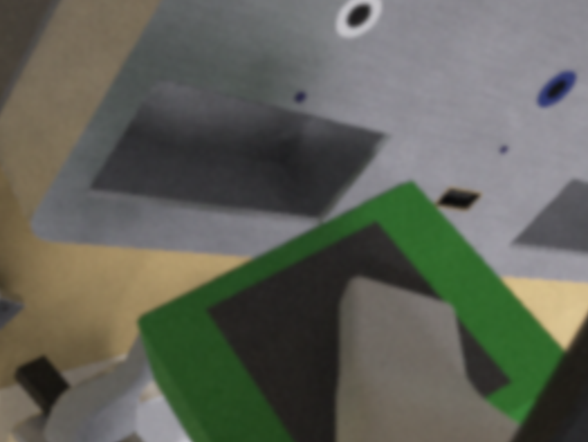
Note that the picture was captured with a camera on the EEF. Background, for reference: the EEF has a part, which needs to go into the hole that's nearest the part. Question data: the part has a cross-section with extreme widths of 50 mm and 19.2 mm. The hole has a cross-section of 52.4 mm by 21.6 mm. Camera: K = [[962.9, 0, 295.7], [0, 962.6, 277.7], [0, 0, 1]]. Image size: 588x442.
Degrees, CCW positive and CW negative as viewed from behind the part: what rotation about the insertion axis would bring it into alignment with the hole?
-40°
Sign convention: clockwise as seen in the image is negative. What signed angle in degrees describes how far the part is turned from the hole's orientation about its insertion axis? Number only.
40
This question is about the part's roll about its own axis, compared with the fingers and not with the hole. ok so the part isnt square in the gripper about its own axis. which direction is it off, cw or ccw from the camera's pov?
ccw
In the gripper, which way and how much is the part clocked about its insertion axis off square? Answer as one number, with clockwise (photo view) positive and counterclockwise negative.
-29°
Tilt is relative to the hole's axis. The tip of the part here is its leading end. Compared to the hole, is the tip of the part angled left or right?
Left.
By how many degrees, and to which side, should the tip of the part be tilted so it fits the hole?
4° to the right
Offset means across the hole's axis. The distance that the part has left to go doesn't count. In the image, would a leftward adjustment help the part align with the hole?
No
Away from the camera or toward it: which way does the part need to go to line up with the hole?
toward
